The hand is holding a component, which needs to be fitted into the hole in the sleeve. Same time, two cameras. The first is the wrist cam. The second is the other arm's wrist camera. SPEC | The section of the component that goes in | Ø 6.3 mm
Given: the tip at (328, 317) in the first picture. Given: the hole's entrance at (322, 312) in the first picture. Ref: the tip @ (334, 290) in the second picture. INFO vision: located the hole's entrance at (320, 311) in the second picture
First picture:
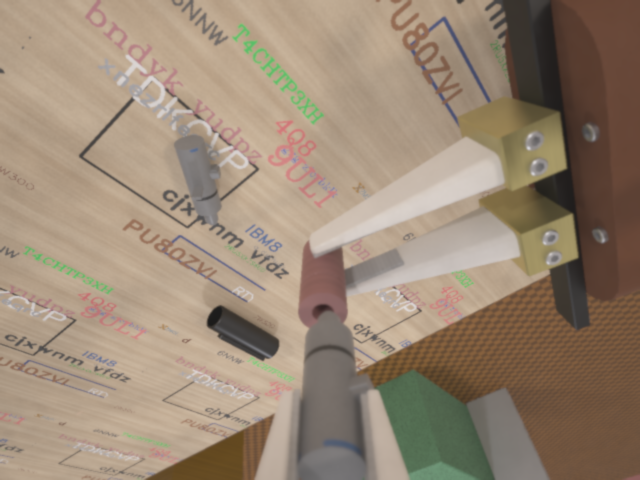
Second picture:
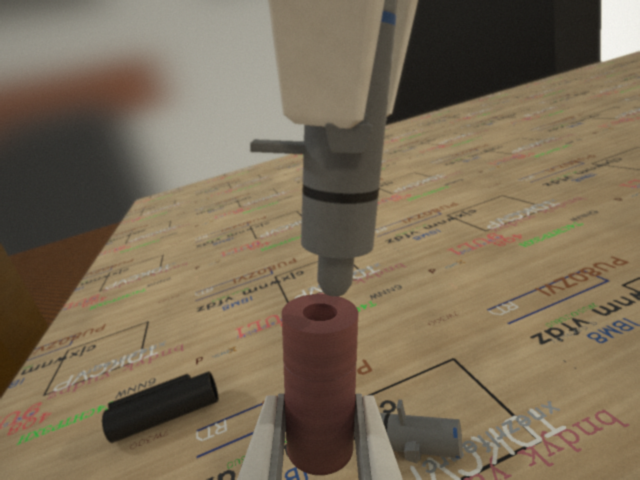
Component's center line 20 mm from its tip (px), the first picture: (329, 371)
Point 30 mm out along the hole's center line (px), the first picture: (323, 398)
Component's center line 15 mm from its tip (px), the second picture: (339, 210)
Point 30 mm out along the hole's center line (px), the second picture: (320, 152)
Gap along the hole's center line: 6.0 mm
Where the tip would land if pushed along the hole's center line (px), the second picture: (333, 319)
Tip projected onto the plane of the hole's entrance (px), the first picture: (328, 303)

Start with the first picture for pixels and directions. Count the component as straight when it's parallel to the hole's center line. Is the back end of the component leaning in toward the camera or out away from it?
toward

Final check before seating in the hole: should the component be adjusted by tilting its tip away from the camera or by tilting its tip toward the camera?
It should be adjusted by tilting its tip 3° toward the camera.

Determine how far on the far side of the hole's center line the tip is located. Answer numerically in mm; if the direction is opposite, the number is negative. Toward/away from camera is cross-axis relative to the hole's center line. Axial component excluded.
-3.4

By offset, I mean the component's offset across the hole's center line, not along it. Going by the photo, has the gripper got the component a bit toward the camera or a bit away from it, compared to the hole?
A bit toward the camera, 3.4 mm.

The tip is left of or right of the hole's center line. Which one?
Right

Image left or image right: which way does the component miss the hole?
Image right

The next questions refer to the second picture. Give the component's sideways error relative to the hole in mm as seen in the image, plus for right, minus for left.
+2.6 mm

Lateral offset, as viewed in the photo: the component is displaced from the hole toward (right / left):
Right

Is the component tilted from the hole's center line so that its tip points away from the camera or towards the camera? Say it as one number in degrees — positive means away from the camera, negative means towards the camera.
1

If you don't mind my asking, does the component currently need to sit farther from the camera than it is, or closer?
farther

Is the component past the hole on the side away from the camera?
No
